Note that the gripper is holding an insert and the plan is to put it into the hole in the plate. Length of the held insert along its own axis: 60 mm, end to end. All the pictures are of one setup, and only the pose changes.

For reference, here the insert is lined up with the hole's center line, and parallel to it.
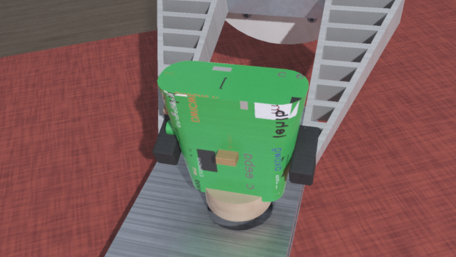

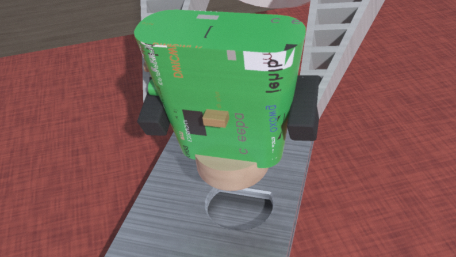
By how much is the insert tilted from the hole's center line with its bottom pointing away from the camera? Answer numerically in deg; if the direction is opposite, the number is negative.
2
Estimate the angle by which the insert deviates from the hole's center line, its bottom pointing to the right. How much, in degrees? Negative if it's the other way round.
2
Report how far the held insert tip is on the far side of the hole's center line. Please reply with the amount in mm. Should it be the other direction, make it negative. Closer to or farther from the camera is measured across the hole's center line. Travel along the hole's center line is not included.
-5
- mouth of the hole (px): (239, 202)
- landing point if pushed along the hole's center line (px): (236, 210)
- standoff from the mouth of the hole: 27 mm

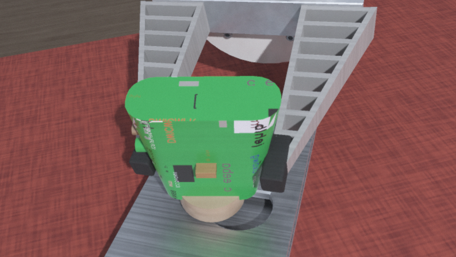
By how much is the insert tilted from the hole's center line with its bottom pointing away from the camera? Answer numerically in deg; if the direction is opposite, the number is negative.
9
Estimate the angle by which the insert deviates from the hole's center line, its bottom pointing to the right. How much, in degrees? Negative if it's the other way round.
-1
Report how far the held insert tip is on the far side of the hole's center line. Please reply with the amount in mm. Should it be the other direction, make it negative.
4
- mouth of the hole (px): (239, 202)
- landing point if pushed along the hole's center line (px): (213, 199)
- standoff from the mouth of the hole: 2 mm

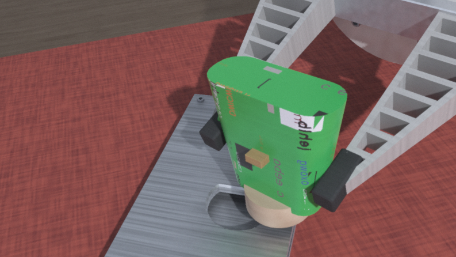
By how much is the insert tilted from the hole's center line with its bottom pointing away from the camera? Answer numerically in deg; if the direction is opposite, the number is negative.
-2
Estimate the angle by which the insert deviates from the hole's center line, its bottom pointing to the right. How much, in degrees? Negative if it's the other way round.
3
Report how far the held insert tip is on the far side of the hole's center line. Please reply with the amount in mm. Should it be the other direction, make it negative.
-4
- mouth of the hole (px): (239, 202)
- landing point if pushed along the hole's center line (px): (279, 208)
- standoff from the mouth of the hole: 3 mm

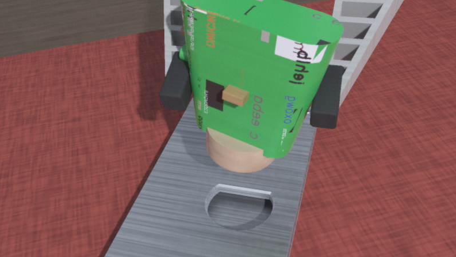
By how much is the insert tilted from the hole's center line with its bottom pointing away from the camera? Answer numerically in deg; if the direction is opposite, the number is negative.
2
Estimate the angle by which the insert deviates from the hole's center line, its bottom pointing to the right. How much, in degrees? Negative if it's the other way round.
-8
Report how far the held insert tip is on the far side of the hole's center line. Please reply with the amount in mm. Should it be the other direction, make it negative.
2
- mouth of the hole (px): (239, 202)
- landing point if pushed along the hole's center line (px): (244, 199)
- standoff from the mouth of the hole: 30 mm

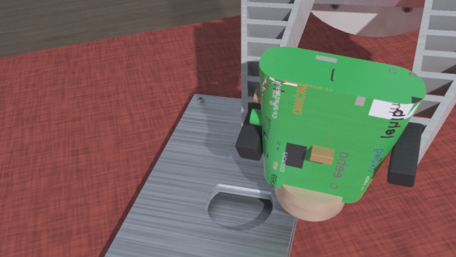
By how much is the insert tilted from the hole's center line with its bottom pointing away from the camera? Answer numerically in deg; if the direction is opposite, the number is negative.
1
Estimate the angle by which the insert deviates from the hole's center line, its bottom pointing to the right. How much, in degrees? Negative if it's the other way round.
-7
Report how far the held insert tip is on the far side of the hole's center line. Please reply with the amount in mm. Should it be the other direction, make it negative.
-5
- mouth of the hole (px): (239, 202)
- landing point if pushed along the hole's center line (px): (308, 212)
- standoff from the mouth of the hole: 11 mm

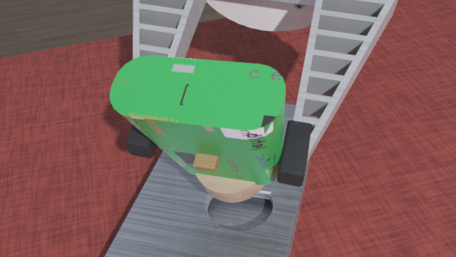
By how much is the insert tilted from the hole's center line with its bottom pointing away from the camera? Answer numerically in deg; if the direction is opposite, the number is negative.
22
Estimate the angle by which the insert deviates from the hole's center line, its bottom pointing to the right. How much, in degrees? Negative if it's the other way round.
10
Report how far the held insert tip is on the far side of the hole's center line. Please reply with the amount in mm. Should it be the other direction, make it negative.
-3
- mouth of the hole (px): (239, 202)
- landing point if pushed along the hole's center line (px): (238, 208)
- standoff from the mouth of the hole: 24 mm

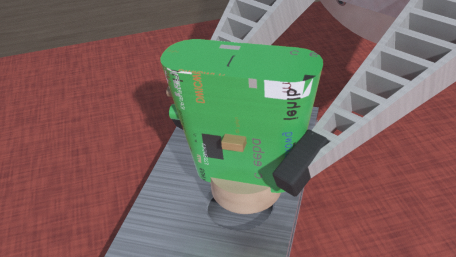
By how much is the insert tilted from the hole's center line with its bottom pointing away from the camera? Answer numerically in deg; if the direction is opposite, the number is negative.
-1
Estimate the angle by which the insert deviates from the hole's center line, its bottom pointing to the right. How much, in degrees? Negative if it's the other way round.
0
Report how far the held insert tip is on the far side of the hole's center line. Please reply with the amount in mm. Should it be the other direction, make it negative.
-7
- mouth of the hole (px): (239, 202)
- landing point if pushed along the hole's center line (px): (247, 213)
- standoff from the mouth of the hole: 15 mm
